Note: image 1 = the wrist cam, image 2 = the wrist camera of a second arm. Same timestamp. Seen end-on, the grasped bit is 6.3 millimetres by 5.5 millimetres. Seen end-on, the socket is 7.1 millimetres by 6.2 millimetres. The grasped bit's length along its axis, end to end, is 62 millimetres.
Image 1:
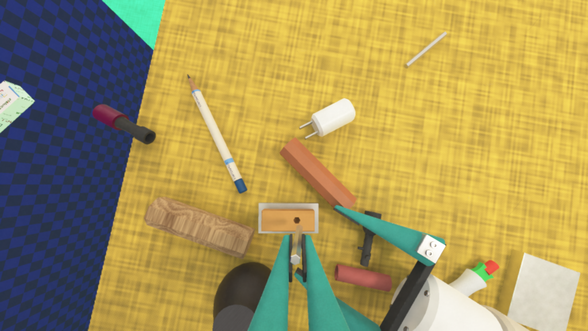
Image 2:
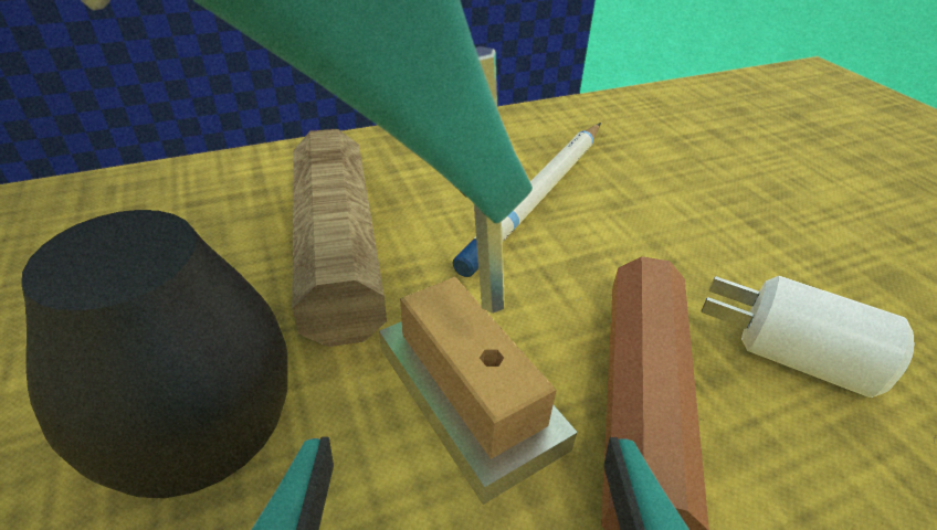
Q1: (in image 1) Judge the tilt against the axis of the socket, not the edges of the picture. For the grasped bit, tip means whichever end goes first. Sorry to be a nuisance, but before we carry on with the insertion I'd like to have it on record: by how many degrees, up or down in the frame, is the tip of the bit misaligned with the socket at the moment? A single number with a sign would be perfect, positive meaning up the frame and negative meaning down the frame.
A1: +4°
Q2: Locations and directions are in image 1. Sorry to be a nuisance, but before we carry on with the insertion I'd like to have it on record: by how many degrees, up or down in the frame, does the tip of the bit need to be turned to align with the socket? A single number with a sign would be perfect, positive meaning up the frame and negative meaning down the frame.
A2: -4°
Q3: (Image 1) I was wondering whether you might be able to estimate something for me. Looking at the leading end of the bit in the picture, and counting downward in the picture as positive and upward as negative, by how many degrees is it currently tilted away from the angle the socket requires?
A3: -4°
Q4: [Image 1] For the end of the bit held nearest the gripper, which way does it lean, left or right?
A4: left
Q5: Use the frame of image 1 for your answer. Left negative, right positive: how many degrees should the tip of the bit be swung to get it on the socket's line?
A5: -4°
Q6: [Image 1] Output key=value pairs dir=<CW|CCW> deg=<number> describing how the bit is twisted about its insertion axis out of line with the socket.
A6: dir=CCW deg=21
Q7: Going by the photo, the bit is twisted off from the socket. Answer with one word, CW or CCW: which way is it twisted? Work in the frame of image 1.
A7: CCW
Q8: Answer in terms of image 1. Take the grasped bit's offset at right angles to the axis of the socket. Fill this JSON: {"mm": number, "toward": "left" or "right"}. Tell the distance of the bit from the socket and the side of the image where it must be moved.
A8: {"mm": 1.9, "toward": "left"}
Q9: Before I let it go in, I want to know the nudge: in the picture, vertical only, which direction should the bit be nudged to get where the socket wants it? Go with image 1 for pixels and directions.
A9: Up
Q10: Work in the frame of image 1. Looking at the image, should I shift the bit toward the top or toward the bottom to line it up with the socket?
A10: Shift it toward the top of the image.
